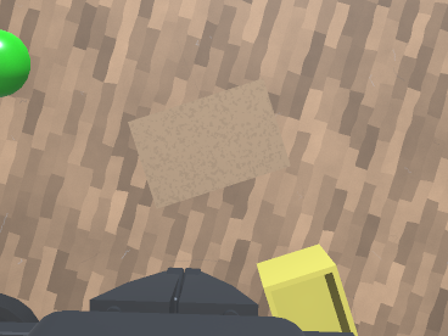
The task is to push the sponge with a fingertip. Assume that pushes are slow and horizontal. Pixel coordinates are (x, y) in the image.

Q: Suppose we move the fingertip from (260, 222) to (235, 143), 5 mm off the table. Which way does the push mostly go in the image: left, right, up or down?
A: up

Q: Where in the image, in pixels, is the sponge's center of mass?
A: (209, 142)

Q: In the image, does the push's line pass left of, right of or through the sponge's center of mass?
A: Right of it

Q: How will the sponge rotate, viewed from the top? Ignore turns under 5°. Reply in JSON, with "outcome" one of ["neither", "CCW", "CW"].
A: {"outcome": "CCW"}
